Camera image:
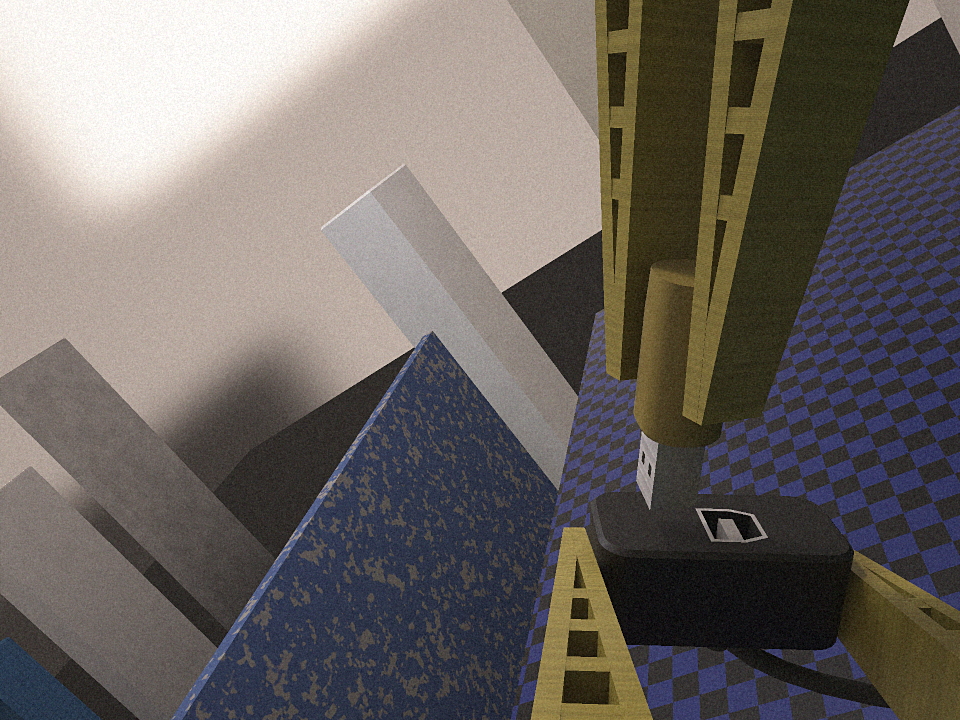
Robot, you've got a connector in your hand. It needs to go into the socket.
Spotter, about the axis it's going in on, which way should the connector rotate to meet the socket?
Clockwise
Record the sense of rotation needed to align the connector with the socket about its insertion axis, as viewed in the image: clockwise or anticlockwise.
clockwise
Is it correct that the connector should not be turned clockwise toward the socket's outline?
No
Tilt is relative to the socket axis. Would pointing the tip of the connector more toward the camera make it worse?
No
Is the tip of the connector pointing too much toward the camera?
No
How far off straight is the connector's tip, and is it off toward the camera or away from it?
4.2°, away from the camera
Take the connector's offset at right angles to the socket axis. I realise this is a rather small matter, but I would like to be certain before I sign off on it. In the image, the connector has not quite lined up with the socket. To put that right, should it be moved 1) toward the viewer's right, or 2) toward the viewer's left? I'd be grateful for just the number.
1
